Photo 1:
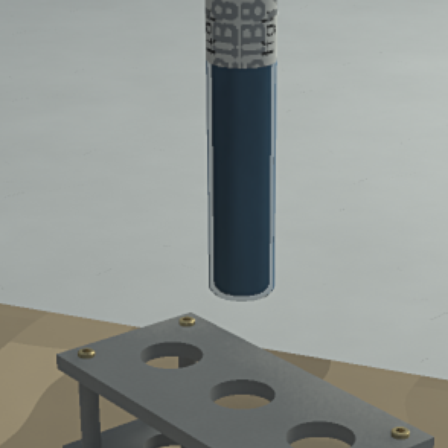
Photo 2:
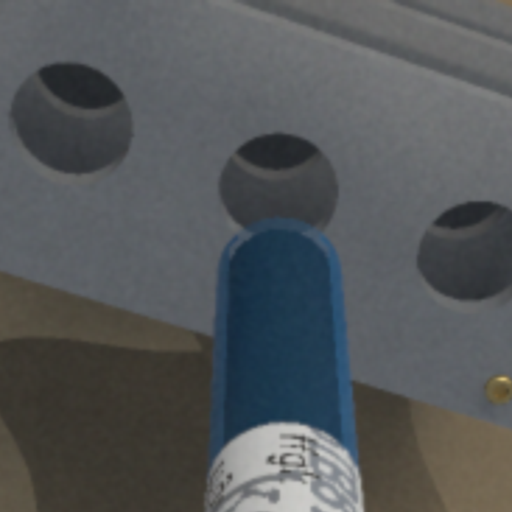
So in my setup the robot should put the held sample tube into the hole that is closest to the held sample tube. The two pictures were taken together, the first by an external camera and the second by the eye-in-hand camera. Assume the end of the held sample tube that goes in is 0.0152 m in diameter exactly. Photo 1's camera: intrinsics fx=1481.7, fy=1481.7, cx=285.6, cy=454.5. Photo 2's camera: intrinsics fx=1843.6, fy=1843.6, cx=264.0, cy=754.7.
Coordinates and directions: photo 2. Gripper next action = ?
It's lined up and straight, so push it straight in.
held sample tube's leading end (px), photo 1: [241, 289]
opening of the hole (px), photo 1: [242, 394]
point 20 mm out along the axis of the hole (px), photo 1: [242, 317]
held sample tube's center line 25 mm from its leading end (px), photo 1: [241, 185]
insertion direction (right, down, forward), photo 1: [-0.01, 0.88, 0.48]
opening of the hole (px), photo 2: [278, 193]
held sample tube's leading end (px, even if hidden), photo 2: [279, 274]
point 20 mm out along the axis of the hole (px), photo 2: [279, 252]
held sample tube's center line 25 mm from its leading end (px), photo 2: [281, 366]
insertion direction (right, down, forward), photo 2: [0.00, -0.61, 0.79]
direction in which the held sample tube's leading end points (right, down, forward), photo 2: [0.00, -0.61, 0.79]
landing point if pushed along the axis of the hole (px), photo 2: [277, 193]
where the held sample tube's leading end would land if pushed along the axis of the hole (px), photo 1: [241, 394]
